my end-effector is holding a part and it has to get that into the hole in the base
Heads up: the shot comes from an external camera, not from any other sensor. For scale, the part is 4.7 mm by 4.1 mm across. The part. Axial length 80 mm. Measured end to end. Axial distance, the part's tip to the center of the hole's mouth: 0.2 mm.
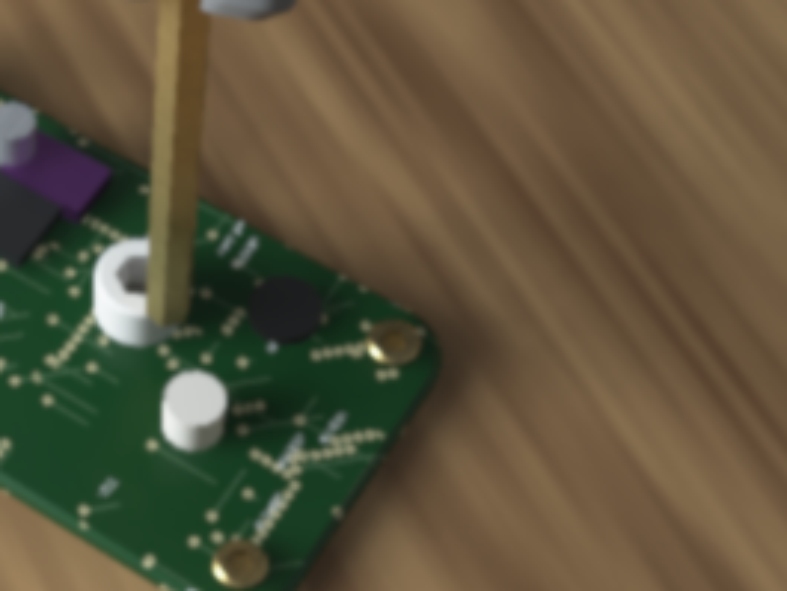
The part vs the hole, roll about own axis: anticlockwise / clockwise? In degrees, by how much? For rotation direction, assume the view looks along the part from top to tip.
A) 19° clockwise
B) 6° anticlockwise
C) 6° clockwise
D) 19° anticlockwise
D
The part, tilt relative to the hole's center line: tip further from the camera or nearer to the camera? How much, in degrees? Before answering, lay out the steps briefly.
If it were straight, the part would be seen about 30° from end-on
It's seen about 30° from end-on
Its top leans 30 - 30 = 0°
Final answer: 0°
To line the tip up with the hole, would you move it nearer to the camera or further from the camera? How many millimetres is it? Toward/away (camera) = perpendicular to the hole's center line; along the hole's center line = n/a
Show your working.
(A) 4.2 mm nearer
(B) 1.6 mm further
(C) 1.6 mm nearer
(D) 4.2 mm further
Tip at (167, 310), hole at (140, 275)
Gap along the axis ≈ 0.2 mm
Pushed straight in, it lands at (167, 310)
Its miss has a component of 34.4 px nearer to the camera
Scale that way ≈ 8.24 px/mm
Offset = 34.4 / 8.24 = 4.2 mm
Final answer: D
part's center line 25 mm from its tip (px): (175, 176)
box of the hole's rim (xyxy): [115, 254, 166, 295]
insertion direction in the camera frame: [0.09, 0.54, 0.83]
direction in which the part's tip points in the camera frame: [0.09, 0.54, 0.83]
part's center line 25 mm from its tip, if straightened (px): (175, 176)
